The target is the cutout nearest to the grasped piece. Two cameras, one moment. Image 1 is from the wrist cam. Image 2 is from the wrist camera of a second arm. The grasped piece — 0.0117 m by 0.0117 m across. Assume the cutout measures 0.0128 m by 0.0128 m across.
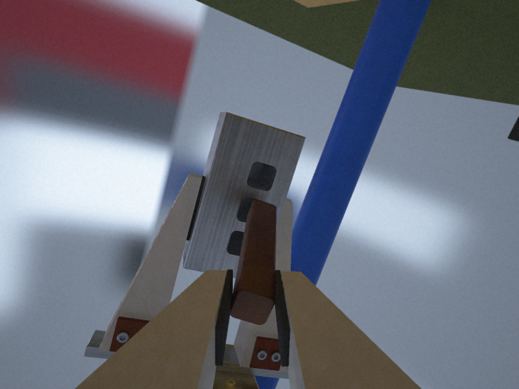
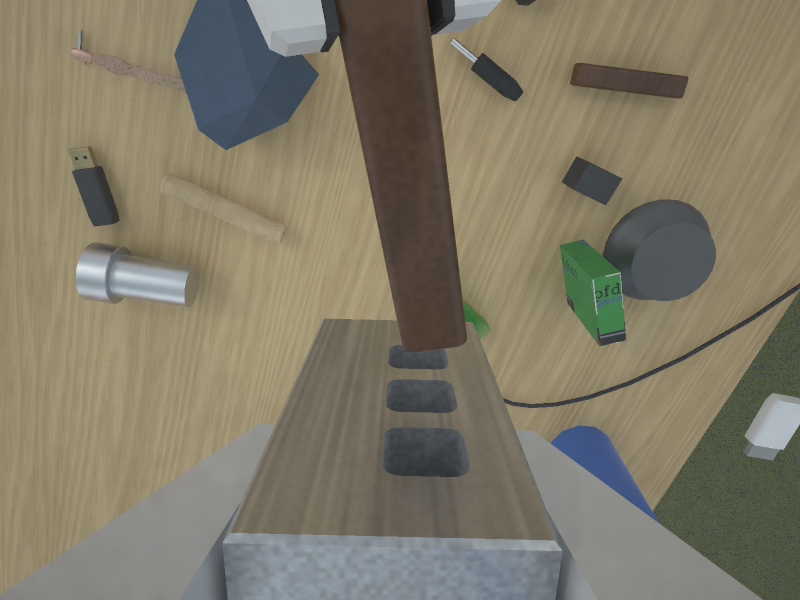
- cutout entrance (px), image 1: (251, 210)
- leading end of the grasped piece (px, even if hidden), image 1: (261, 212)
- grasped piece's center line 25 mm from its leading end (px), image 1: (258, 241)
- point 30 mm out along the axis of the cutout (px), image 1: (264, 231)
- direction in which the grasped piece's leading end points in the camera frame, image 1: [0.06, -0.41, 0.91]
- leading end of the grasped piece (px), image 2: (433, 332)
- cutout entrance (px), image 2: (420, 395)
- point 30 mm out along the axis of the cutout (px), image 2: (427, 234)
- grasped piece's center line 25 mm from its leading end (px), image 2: (413, 205)
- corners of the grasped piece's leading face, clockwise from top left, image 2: (404, 320), (459, 312), (466, 345), (405, 354)
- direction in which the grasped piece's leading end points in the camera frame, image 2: [0.16, 0.84, 0.52]
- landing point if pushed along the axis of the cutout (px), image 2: (431, 387)
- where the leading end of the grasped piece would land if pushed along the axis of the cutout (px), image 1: (257, 206)
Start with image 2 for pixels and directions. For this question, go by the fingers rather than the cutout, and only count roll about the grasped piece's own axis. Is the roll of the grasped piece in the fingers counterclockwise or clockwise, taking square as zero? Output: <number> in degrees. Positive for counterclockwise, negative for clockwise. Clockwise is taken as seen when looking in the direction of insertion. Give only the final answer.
-17
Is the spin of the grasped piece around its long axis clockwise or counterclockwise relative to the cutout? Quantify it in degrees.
0°
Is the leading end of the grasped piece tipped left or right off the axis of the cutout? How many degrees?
10° right
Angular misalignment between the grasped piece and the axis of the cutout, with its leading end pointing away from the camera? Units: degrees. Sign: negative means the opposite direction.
15
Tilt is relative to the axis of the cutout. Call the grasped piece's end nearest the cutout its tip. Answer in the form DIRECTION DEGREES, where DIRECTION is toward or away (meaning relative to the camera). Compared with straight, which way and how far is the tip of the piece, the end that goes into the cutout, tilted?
away 15
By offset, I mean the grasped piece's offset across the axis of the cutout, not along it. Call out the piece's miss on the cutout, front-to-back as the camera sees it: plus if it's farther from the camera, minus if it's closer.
+3 mm
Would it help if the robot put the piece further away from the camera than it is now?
No
